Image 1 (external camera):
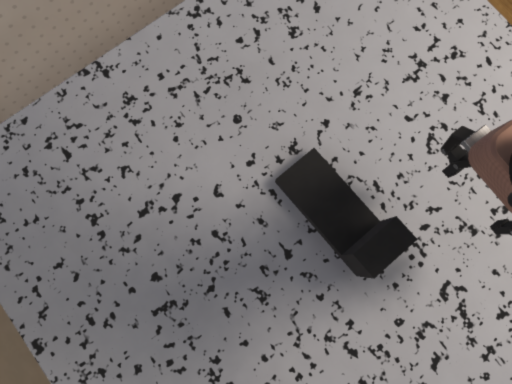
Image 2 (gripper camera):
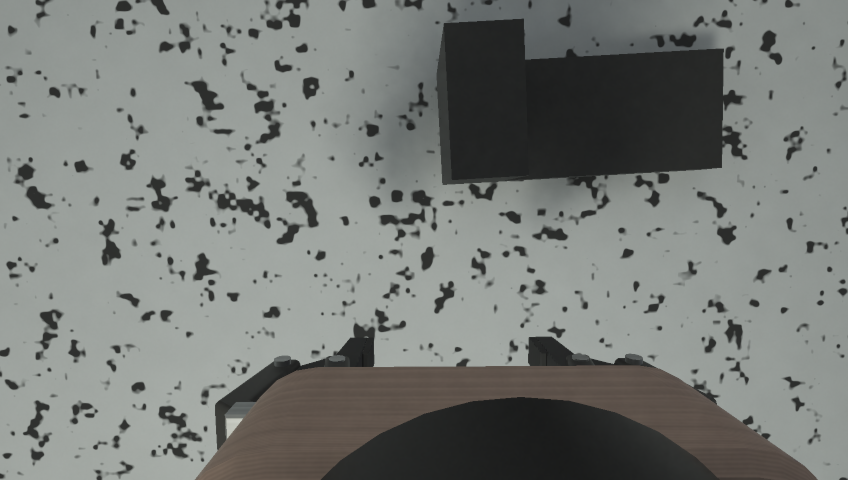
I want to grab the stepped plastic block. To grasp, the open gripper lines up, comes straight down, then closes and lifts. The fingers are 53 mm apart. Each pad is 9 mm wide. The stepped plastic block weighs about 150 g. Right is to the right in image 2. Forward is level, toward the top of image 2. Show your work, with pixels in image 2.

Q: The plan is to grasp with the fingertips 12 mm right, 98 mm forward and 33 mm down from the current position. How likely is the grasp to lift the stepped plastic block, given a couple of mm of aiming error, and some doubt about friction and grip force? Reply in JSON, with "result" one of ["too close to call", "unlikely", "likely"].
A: Open fingertips: [410, 83] and [542, 83]
Their height above the table: 34 mm
Way in: clear.
The fingers overlap it by 25 mm from their tips.
Width at the pads: 27 mm
Once gripped, the pads press on it head-on.
Weight: about 150 g
Center of mass: [542, 117], 33 mm horizontally from the middle of where it's gripped
The pads can hold that.
Answer: {"result": "likely"}
